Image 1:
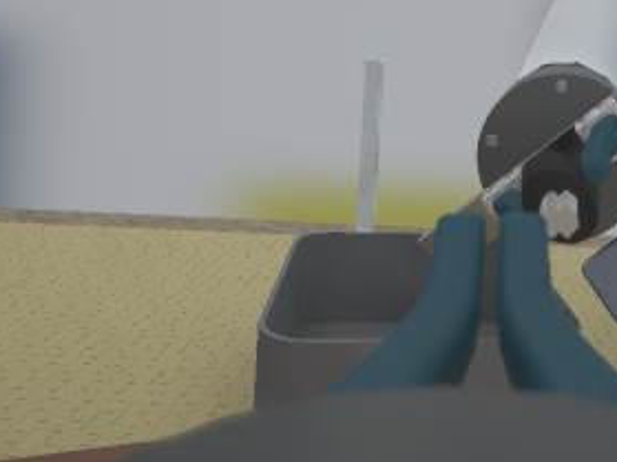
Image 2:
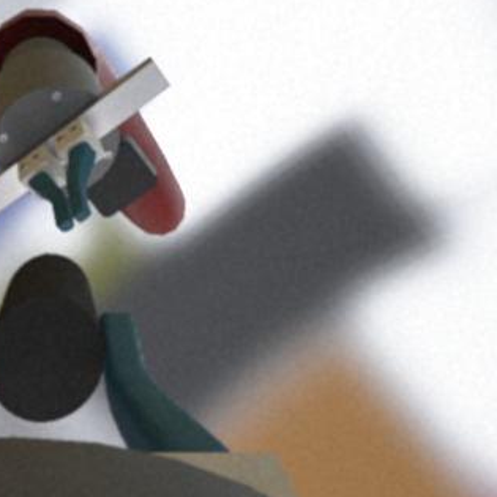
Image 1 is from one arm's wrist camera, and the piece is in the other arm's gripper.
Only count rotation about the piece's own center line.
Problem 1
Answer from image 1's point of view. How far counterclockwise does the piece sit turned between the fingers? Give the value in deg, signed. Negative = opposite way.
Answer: 10

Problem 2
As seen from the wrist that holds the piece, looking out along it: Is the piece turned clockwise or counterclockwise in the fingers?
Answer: Clockwise
